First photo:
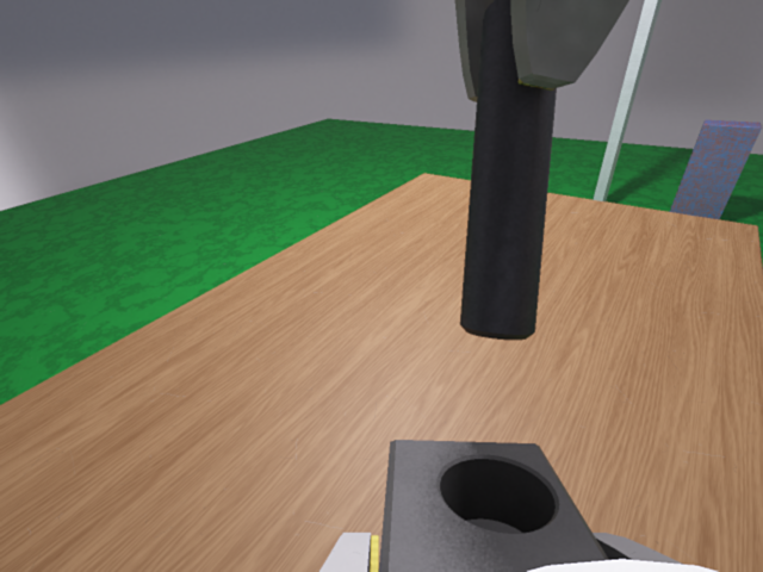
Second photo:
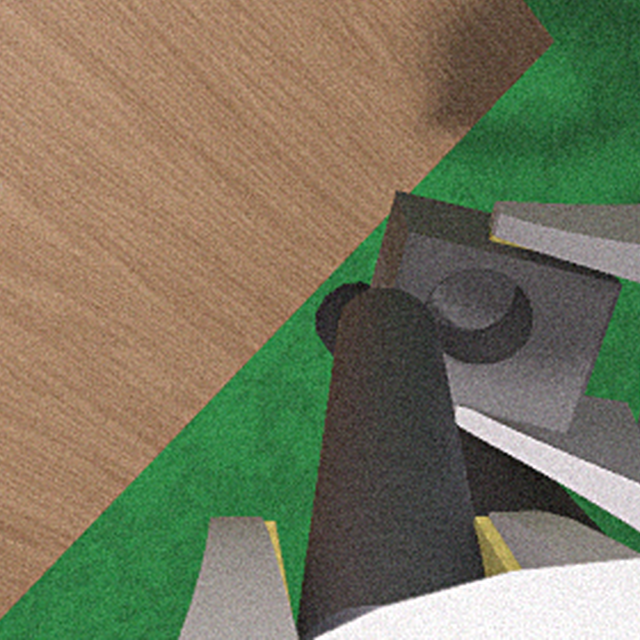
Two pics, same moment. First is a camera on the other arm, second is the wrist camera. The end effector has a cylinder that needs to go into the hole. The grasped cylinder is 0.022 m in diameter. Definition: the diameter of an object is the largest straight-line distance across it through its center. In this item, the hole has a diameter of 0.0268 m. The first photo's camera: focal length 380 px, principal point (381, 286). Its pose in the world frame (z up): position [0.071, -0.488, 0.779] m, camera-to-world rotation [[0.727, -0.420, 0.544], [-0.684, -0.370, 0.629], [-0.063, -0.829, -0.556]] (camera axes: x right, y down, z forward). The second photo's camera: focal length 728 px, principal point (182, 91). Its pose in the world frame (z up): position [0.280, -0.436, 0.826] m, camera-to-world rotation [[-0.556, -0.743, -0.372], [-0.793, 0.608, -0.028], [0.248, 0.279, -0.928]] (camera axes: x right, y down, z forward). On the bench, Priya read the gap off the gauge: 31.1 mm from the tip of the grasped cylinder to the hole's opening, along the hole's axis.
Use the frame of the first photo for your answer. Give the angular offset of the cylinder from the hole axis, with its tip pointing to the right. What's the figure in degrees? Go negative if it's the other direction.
-3

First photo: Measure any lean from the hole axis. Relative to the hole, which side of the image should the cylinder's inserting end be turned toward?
Right

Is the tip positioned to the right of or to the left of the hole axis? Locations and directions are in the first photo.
Left

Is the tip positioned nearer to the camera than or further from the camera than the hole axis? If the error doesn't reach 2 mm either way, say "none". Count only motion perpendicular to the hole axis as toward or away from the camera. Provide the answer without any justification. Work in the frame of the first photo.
Further

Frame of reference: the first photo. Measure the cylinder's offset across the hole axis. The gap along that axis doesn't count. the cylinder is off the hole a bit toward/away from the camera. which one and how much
away, 28.3 mm

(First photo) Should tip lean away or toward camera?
away

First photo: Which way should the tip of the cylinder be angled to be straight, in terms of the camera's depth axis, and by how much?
Away from the camera, 6°
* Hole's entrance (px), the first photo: (495, 488)
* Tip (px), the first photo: (495, 334)
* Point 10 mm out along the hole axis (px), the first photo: (496, 450)
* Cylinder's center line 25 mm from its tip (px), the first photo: (502, 251)
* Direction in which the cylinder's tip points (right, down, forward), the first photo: [-0.06, 1.00, 0.06]
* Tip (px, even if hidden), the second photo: (387, 331)
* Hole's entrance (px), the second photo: (479, 319)
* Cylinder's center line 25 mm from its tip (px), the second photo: (389, 384)
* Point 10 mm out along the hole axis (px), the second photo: (487, 338)
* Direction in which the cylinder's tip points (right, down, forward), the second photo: [0.26, -0.09, 0.96]
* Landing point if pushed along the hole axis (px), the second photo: (377, 273)
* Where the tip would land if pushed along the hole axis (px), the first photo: (492, 429)

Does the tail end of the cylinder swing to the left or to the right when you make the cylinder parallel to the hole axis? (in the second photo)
Right

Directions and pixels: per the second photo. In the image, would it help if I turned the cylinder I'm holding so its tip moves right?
No

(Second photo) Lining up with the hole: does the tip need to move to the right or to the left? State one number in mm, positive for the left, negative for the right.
-21.5

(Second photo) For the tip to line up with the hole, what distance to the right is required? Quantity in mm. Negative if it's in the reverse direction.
21.5
